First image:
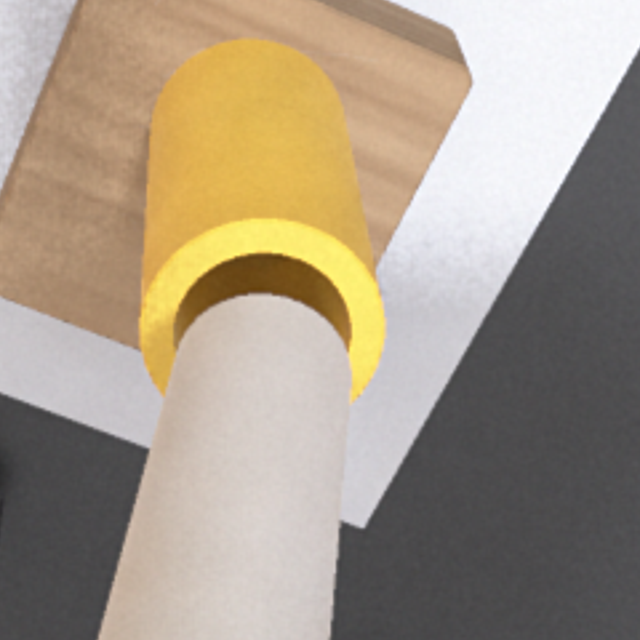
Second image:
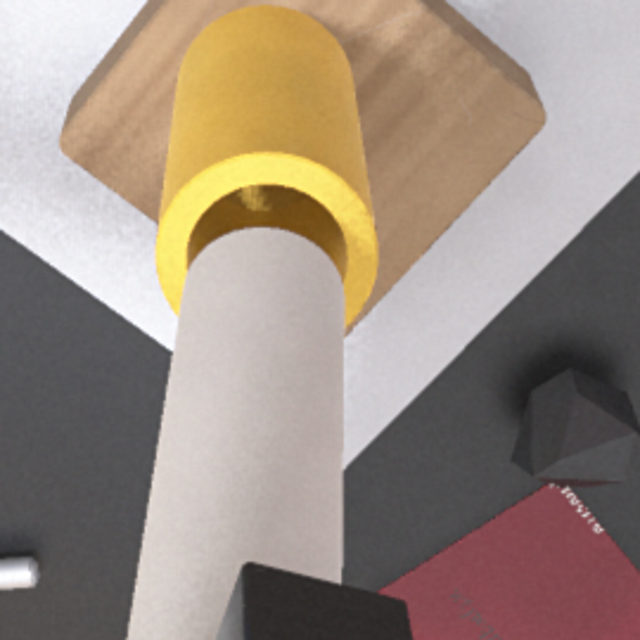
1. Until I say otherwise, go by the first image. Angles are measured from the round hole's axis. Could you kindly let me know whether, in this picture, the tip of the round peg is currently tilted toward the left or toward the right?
The tip is tilted toward the right.
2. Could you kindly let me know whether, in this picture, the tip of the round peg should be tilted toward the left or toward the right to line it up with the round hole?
The tip should be tilted toward the left.
